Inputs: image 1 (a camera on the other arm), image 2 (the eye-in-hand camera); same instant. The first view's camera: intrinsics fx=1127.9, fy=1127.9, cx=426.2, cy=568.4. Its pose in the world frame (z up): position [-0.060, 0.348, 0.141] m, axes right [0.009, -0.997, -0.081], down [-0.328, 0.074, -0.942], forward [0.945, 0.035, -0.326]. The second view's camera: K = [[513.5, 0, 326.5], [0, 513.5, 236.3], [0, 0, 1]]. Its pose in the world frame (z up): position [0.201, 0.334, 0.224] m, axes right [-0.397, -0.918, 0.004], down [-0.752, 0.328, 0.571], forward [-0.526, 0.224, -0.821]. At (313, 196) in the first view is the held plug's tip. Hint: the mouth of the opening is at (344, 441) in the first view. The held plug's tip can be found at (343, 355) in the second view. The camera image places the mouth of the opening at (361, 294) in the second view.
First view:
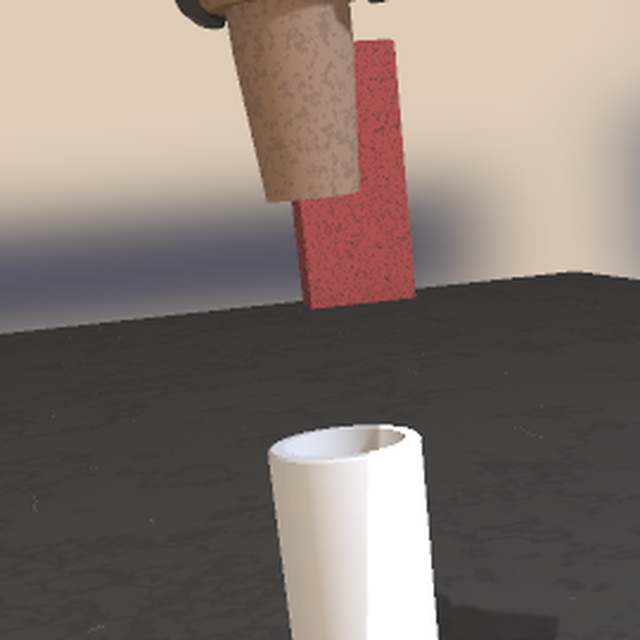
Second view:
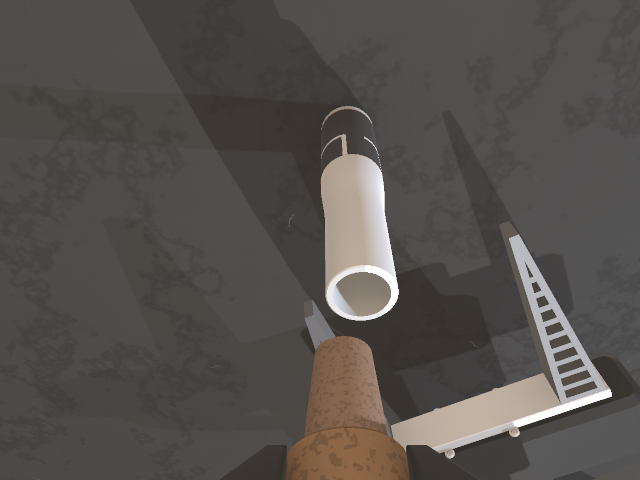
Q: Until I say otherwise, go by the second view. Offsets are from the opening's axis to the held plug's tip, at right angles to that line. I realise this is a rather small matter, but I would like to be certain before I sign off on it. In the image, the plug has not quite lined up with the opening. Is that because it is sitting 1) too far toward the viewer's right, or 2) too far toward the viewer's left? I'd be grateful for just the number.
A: 2
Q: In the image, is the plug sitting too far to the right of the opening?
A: No
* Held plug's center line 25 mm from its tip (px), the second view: (346, 455)
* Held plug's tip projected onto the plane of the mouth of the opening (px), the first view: (338, 424)
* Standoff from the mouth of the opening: 34 mm
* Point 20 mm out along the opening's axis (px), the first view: (329, 301)
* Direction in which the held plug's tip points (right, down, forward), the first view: [0.10, 0.93, 0.36]
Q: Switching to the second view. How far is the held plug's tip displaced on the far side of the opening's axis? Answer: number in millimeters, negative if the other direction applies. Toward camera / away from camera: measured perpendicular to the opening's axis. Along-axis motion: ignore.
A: -11
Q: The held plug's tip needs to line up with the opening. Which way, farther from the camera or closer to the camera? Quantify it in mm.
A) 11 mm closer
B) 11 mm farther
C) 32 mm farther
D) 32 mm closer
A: B
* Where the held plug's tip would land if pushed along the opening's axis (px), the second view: (339, 266)
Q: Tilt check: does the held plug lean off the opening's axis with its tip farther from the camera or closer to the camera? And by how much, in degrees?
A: Closer, 3°
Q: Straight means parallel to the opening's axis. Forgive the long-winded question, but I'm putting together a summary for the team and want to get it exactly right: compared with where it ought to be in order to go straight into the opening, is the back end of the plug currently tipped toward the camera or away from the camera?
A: Away
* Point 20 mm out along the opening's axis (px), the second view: (366, 343)
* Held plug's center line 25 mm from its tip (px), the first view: (287, 7)
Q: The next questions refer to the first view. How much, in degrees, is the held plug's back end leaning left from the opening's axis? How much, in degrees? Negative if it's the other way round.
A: +2
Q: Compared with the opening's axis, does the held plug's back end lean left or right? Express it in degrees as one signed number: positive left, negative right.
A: +2
